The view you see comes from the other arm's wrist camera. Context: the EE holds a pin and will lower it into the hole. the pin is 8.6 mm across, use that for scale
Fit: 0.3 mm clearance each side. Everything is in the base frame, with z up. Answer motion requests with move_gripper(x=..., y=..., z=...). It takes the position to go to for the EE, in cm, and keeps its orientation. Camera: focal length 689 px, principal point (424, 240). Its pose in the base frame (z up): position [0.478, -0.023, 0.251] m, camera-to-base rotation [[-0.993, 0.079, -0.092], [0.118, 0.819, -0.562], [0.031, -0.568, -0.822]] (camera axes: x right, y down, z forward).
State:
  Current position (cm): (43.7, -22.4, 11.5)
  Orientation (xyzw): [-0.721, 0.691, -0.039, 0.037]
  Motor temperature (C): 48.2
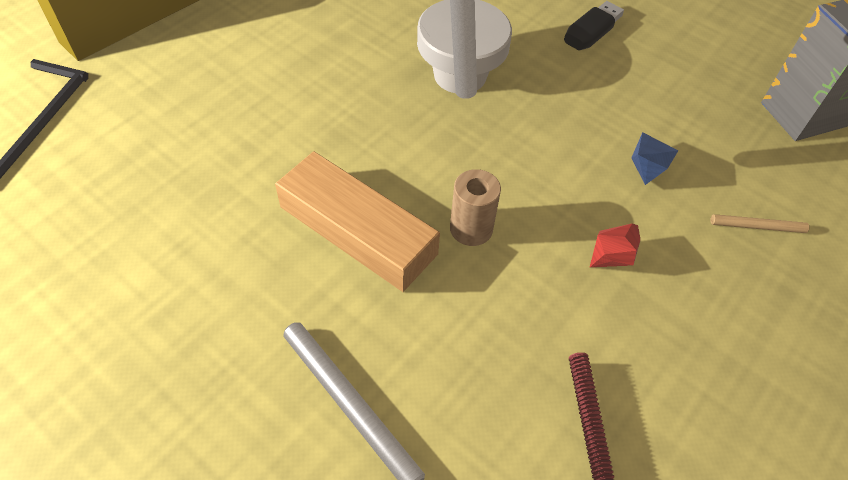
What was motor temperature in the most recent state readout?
48.2 C

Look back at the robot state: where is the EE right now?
(43.7, -22.4, 11.5)

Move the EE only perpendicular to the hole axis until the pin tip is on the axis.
move_gripper(x=43.4, y=-19.9, z=11.5)
